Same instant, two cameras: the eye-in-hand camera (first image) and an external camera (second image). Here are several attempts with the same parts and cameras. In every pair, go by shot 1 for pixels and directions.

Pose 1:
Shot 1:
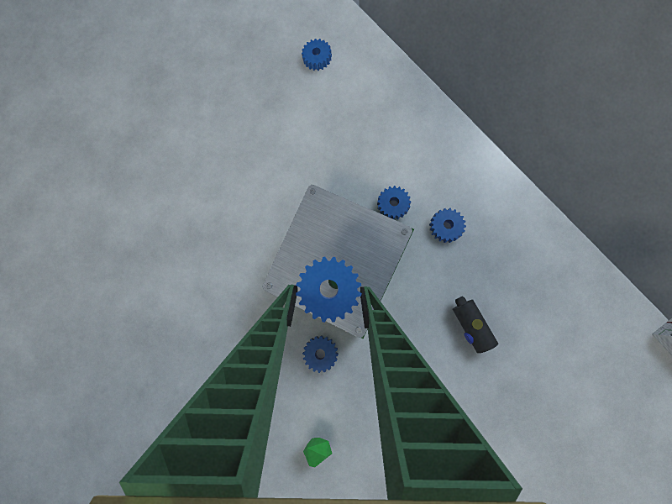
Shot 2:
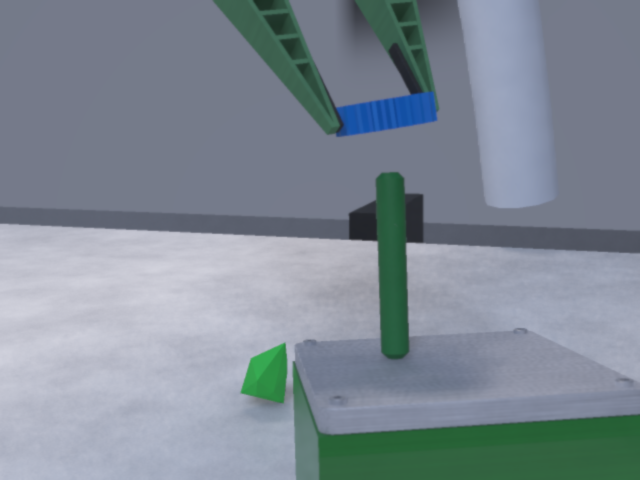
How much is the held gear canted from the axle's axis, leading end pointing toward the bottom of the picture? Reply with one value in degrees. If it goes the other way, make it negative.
0
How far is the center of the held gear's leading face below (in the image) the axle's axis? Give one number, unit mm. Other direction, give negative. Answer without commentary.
3.7
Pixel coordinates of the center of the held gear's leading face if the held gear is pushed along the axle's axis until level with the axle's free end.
[332, 287]

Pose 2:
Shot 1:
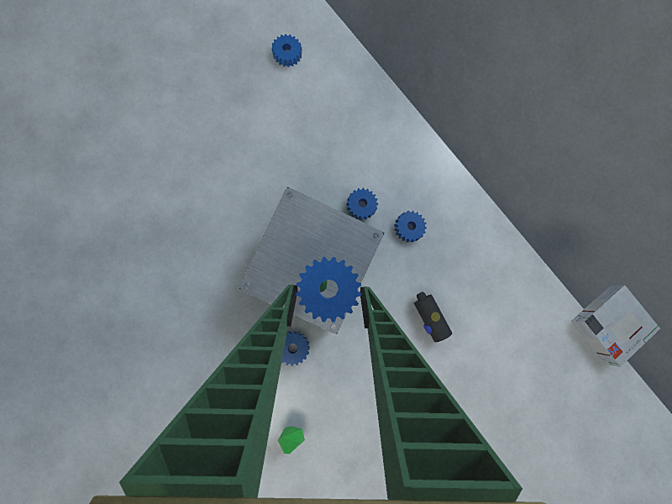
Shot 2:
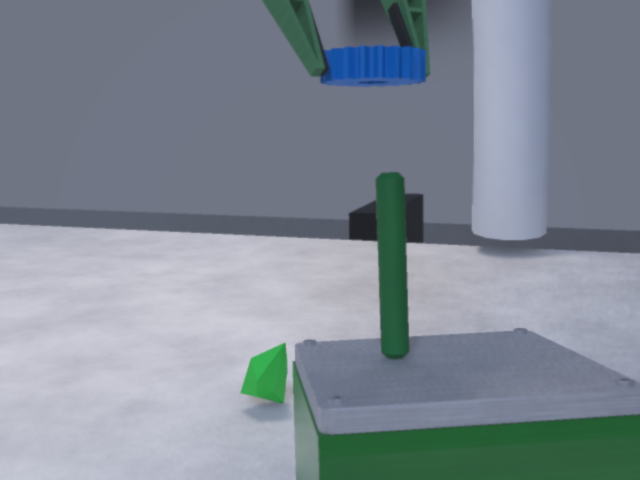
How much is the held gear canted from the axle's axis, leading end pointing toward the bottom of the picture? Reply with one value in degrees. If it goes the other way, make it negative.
3
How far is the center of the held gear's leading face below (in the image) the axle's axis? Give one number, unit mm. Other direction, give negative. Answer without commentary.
-0.6
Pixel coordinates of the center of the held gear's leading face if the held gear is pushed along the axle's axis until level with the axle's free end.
[328, 284]

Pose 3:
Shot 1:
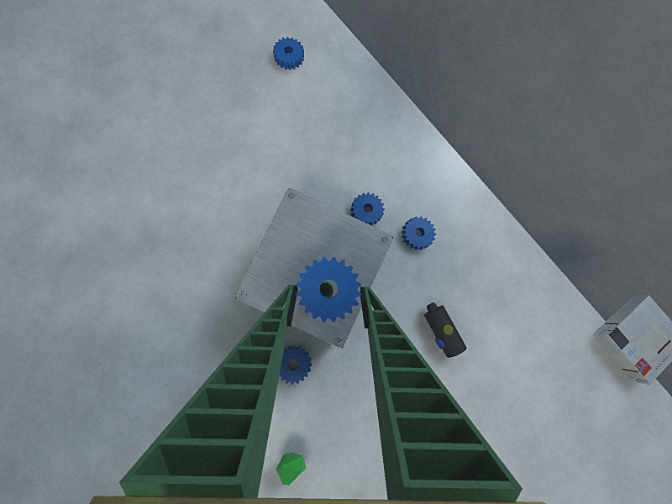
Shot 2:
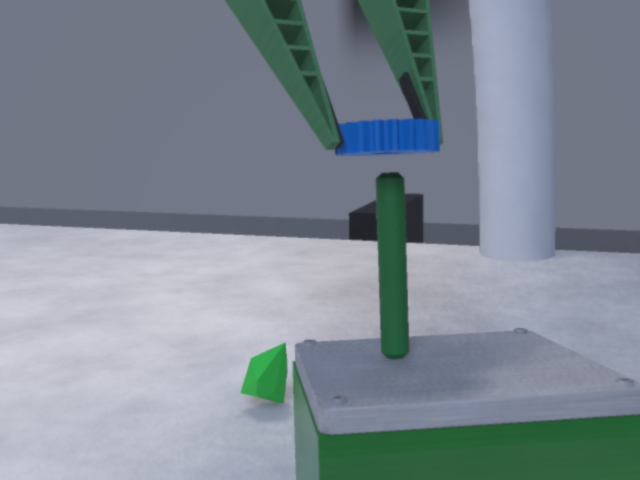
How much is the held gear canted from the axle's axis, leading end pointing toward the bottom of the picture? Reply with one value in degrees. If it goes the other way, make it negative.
0
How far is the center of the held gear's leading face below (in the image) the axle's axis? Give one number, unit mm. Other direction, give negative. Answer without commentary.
-1.9
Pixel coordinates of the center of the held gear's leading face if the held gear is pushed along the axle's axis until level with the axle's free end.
[328, 288]
